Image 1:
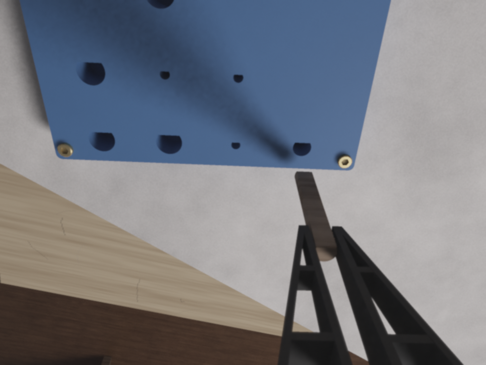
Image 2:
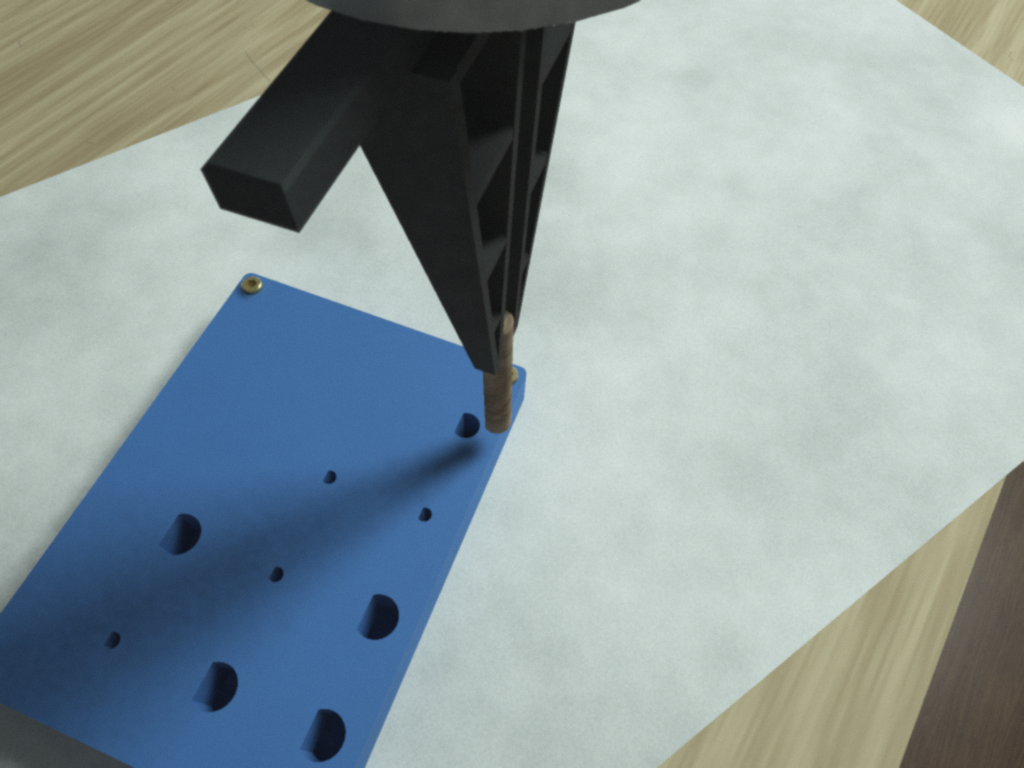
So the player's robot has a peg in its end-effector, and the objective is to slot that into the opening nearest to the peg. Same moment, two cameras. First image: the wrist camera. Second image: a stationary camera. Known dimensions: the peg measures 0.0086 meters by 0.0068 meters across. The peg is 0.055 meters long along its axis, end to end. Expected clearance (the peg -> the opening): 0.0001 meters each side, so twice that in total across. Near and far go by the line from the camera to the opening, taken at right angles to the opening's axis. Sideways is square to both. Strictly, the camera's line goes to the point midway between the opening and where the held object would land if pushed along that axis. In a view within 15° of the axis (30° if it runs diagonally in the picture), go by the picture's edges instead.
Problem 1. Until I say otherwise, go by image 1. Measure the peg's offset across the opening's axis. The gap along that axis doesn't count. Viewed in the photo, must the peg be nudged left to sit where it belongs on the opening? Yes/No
No
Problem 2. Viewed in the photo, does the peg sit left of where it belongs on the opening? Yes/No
Yes
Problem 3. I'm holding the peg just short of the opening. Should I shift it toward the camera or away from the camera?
I should shift it toward the camera.
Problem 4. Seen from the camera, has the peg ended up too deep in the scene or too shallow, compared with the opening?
Too deep
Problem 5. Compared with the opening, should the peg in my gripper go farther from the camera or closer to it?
It should go closer to the camera.
